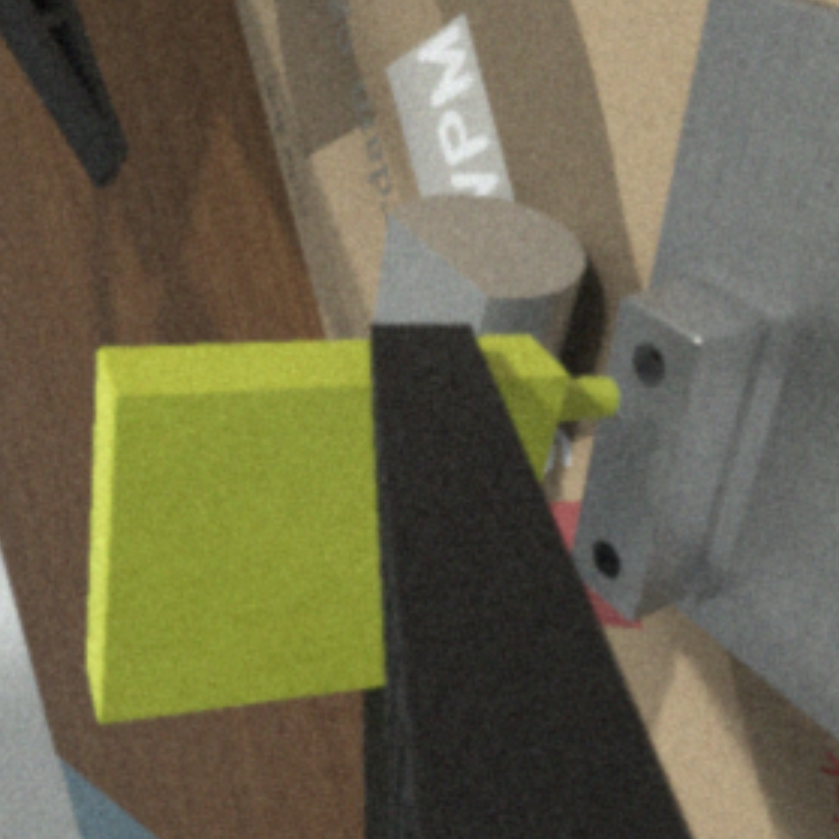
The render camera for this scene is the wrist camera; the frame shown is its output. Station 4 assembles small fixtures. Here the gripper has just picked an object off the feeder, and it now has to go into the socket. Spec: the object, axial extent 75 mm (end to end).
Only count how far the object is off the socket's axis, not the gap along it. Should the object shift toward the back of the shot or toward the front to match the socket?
Toward the back
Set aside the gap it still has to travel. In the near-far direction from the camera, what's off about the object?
It's too near the camera.
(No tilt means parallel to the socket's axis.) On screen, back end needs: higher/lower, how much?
Lower, 14°
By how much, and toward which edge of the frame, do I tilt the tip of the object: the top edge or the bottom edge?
14° toward the top edge
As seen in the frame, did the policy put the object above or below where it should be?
Below
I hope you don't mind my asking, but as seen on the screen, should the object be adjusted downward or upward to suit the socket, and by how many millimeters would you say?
Upward, 2.9 mm
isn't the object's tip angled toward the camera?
yes
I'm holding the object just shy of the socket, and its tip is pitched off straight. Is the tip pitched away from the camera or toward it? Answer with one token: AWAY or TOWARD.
TOWARD
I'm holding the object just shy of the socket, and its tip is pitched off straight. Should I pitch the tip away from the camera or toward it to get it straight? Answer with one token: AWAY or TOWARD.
AWAY
